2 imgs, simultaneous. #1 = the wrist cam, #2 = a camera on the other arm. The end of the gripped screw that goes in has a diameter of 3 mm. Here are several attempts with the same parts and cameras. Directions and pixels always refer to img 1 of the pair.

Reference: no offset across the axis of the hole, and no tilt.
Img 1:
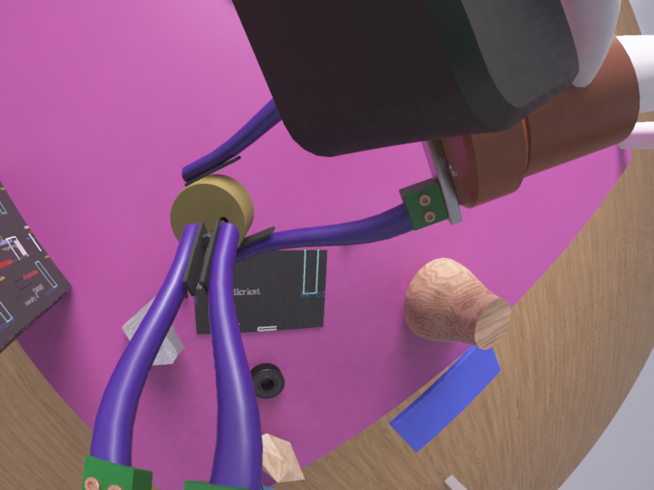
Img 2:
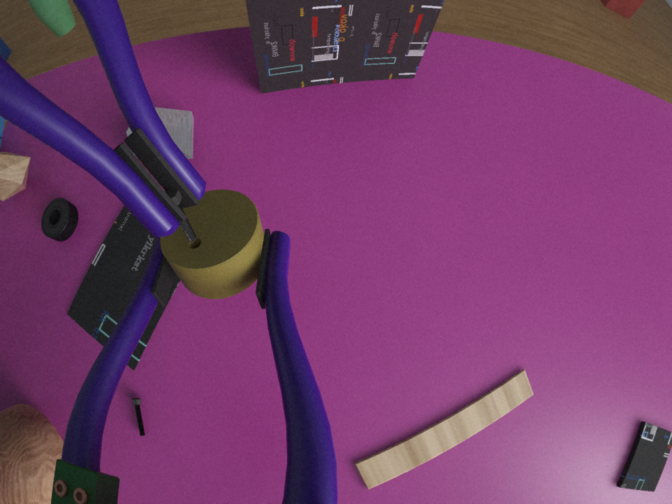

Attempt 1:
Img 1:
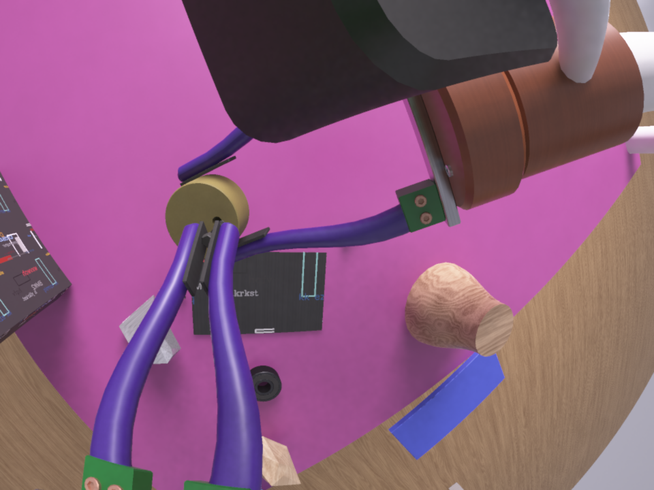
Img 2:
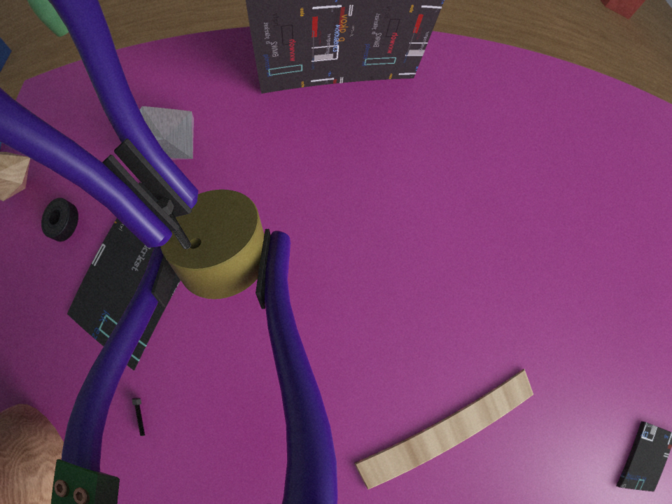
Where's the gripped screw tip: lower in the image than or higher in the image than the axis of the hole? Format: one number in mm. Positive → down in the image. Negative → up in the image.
0.4
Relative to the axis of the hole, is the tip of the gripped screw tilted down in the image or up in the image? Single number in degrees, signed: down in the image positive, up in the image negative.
-1
